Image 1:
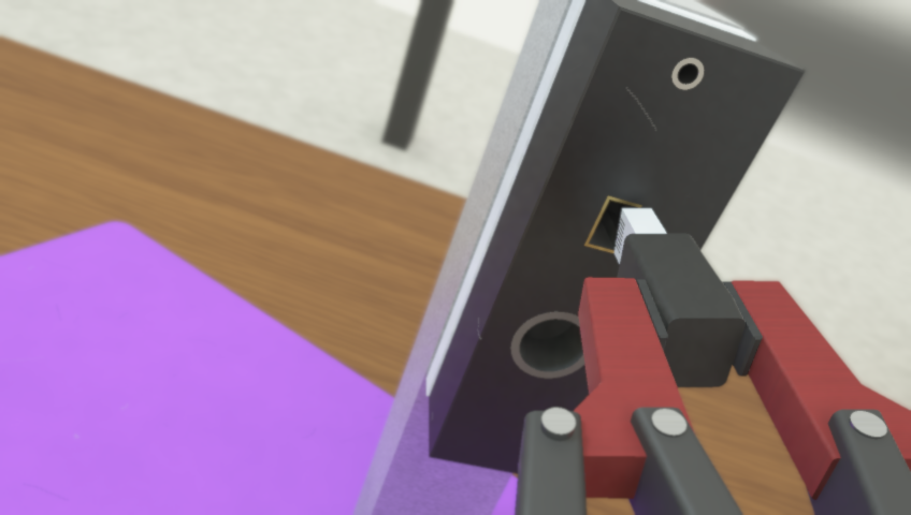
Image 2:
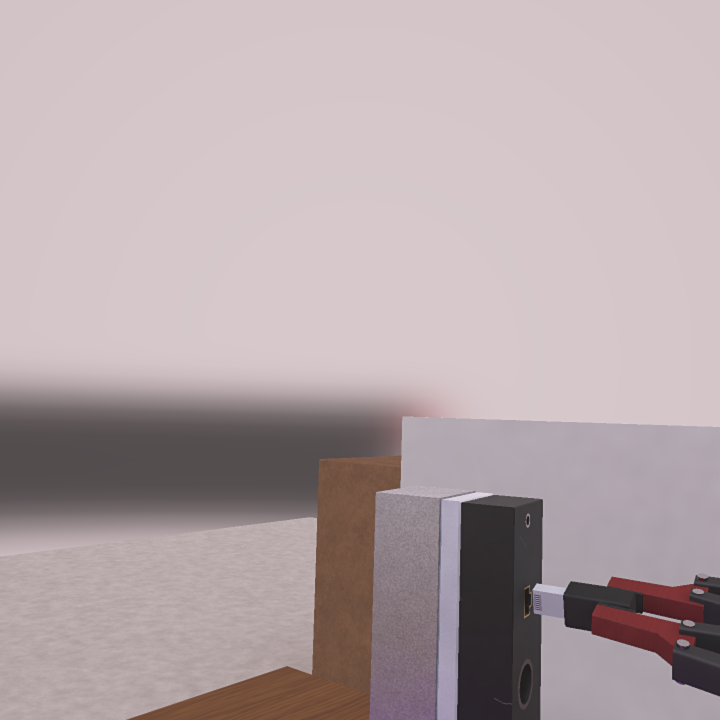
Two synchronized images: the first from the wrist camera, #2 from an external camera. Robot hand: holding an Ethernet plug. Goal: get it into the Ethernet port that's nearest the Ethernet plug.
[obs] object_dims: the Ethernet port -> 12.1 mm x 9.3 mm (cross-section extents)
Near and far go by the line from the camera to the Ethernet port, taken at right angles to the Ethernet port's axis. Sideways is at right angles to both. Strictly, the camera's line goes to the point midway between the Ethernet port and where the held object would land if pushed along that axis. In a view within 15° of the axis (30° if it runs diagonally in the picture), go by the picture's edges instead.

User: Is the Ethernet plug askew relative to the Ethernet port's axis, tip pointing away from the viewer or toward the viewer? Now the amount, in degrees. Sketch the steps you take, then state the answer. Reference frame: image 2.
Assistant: If it were straight, the Ethernet plug would be seen about 73° from end-on
It's seen about 74° from end-on
Its tail end leans 74 - 73 = 1° away from the viewer, so its tip points toward the viewer
=> Toward, 1 degree

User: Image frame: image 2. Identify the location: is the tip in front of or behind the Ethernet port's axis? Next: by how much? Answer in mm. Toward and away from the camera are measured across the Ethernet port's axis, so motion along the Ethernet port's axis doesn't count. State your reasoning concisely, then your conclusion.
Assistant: Image 2: tip at [535, 598], Ethernet port at [526, 601]
Image 1: tip at [632, 230], Ethernet port at [612, 225]
Let g be the gap along the axis, d the offset away from image 2's camera, and s the offset downward in image 2
s ≈ -2.1 mm
In image 2 it looks 3.5 mm out along the axis: 0.95 g + 0.3 d = 3.5
In image 1 it looks 3.0 mm out along the axis: 0.53 g + 0.74 d + 0.41 s = 3.0
Solving: g = 2.6 mm, d = 3.3 mm
=> Behind, 3.3 mm

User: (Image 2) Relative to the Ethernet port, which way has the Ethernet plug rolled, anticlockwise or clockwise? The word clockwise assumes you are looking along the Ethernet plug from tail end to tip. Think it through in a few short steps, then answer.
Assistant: Across its tip, its midline runs from [534, 586] to [535, 609]
Matched to the Ethernet port, that would run from [535, 585] to [534, 611]
So it's rolled about 16° anticlockwise
=> Anticlockwise
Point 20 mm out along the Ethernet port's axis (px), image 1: [635, 272]
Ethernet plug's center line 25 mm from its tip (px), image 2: [590, 607]
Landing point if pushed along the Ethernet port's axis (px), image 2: [529, 597]
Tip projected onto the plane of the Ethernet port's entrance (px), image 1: [629, 225]
